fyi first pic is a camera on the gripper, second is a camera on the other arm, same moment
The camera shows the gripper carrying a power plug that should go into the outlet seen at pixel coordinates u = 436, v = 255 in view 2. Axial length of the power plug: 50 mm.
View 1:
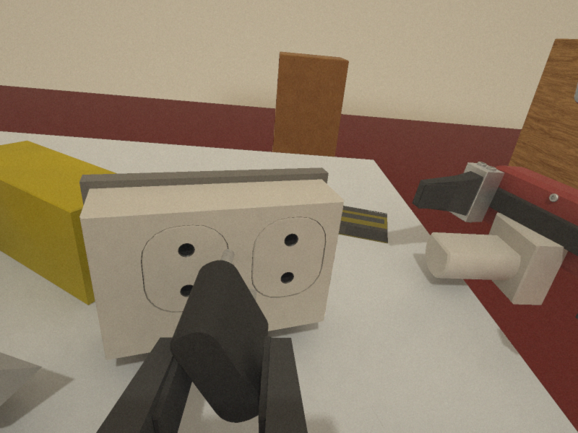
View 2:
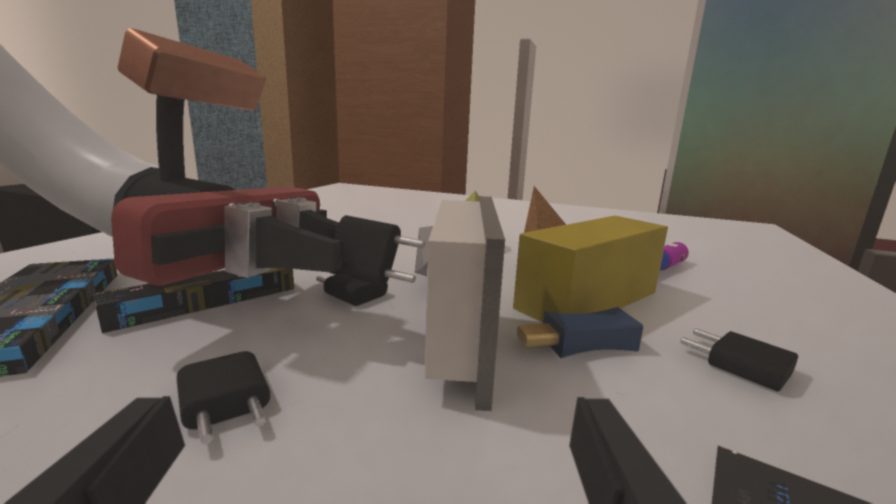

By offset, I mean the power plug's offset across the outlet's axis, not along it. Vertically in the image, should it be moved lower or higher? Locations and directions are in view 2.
Higher

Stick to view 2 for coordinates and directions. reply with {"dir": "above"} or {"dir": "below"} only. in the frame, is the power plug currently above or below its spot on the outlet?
{"dir": "below"}

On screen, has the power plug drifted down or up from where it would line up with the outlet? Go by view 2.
Down

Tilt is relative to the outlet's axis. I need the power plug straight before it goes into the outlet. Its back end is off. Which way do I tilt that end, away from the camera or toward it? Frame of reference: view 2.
Toward the camera.

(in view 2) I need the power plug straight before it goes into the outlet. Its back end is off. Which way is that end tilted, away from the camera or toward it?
Away from the camera.

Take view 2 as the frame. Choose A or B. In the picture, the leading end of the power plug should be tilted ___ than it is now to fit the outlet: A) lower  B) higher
B

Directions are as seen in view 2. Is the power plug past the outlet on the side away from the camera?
No
